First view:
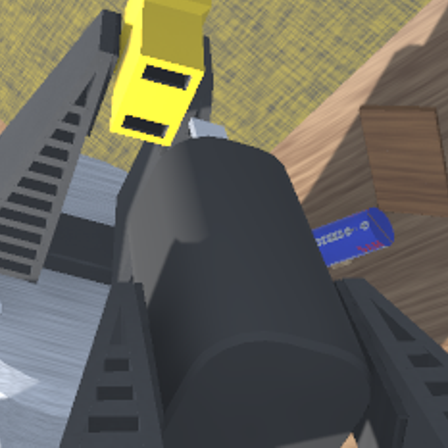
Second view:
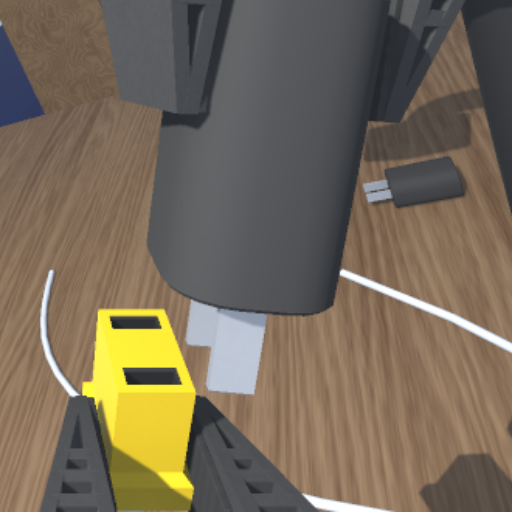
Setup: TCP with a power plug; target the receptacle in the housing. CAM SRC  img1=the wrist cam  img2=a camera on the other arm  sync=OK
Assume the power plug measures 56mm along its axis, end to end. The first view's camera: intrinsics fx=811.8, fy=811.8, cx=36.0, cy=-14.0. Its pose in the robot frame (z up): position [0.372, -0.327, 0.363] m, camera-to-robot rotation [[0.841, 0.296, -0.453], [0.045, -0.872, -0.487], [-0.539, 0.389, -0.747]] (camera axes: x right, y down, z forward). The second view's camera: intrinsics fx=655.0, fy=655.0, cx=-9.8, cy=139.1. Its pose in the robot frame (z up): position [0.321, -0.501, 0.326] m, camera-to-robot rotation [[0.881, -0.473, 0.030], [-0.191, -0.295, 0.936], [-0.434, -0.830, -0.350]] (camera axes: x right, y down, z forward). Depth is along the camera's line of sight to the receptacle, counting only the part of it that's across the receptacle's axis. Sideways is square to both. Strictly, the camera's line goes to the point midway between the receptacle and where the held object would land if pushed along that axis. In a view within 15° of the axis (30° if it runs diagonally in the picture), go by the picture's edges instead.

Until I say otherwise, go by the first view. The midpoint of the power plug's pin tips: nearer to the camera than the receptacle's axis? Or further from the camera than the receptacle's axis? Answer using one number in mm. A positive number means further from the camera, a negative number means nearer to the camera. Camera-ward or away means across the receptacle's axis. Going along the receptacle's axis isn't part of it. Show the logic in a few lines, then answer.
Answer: The first view: tip at x=192, y=151, receptacle at x=155, y=102
The second view: tip at x=216, y=367, receptacle at x=143, y=347
Let g be the gap along the axis, d the offset away from the first view's camera, and s the offset to the right in the first view
s ≈ 6.7 mm
In the first view it looks 8.6 mm out along the axis: 0.67 g + 0.74 d - 0.02 s = 8.6
In the second view it looks -0.8 mm out along the axis: 0.77 g - 0.53 d + 0.37 s = -0.8
Solving: g = 2.4 mm, d = 9.6 mm
So: 9.6

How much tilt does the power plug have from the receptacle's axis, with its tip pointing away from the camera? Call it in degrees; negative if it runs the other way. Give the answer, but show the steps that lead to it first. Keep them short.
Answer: If it were straight, the power plug would be seen about 46° from end-on
It's seen about 37° from end-on
Its rear end leans 46 - 37 = 9° nearer to the camera, so its tip points further from the camera
So: 9

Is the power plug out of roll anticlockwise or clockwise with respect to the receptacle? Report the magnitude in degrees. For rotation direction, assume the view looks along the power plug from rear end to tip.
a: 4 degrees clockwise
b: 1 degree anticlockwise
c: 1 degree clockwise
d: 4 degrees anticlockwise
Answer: a

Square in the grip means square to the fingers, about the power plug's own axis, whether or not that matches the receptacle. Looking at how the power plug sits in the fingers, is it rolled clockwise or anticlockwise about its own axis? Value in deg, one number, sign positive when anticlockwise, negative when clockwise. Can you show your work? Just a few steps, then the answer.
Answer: Across its tip, its midline runs from x=176, y=146 to x=208, y=156
Square in the fingers, that would run from x=175, y=151 to x=209, y=151
So it's rolled about 19° clockwise
So: -19

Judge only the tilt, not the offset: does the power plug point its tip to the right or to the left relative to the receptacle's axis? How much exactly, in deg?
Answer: 7 degrees left

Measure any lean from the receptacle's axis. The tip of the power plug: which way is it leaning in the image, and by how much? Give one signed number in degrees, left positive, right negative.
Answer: 7°

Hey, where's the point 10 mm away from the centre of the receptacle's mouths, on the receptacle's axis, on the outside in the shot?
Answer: x=154, y=142

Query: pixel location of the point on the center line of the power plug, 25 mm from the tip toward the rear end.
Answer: x=216, y=247

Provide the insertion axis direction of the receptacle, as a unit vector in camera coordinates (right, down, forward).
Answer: [0.14, -0.56, 0.81]

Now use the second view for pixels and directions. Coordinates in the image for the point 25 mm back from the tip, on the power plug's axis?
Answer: x=241, y=209

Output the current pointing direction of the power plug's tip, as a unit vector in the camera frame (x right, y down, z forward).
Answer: [-0.07, 0.98, 0.21]

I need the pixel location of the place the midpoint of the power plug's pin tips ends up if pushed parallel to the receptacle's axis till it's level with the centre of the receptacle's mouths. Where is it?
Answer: x=214, y=379

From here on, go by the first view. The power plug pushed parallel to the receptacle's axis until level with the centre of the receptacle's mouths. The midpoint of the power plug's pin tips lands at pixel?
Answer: x=192, y=142
